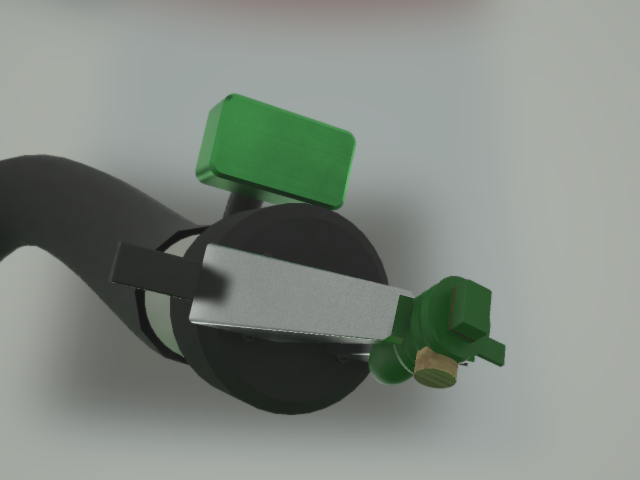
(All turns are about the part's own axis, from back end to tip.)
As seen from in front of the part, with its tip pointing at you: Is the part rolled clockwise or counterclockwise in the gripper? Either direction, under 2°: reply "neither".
clockwise

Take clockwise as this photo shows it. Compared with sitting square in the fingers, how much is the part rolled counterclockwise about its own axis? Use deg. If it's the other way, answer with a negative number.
-11
